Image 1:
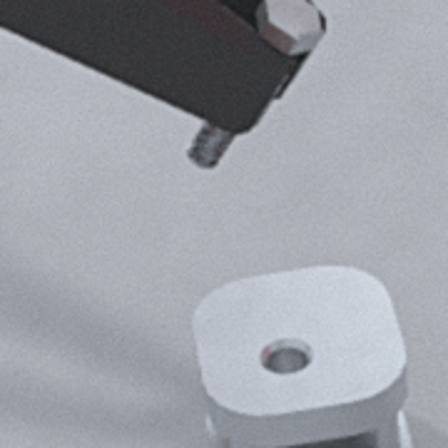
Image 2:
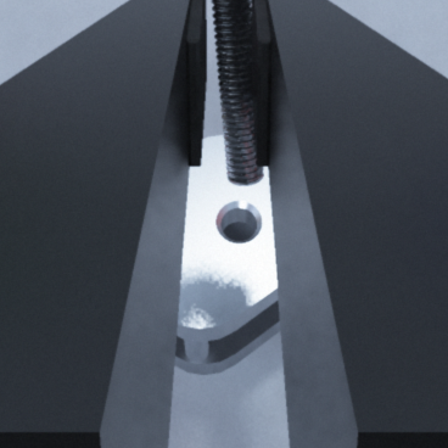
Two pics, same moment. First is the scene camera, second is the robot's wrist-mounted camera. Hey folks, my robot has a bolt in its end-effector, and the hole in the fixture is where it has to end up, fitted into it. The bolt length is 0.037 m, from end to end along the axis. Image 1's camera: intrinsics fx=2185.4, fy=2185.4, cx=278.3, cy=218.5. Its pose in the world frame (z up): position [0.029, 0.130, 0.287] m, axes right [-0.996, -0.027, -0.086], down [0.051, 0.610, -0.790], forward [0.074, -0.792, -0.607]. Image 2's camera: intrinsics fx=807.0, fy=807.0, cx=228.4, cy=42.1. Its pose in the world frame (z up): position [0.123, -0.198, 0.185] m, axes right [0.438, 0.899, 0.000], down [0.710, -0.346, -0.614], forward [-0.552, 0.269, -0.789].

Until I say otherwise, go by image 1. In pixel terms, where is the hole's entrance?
(286, 356)
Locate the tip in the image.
(201, 156)
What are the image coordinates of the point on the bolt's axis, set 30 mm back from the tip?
(277, 41)
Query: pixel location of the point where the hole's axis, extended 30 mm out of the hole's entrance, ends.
(271, 223)
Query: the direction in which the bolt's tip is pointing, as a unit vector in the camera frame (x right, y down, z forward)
[-0.43, 0.60, 0.68]
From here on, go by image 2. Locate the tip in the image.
(245, 177)
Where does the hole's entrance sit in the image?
(239, 221)
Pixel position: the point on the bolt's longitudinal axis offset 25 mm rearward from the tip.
(233, 27)
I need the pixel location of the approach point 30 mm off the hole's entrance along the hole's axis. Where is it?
(240, 147)
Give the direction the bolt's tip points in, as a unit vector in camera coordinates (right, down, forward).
[0.08, 0.93, 0.35]
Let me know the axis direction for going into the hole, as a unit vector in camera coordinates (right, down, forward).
[0.00, 0.61, 0.79]
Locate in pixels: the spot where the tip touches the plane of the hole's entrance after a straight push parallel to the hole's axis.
(242, 278)
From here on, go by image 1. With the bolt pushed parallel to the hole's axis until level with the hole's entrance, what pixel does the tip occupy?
(226, 341)
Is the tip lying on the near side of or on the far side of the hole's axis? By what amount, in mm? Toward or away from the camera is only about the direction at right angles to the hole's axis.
Far side, 6.1 mm
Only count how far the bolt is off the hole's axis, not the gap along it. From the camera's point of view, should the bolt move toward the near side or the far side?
Toward the near side.
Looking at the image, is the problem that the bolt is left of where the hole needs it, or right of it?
It's left of it.
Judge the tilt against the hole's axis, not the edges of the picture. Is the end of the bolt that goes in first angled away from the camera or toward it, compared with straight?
away
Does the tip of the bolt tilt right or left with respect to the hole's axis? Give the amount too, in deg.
Left, 29°
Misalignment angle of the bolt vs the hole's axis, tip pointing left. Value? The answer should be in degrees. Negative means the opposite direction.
29
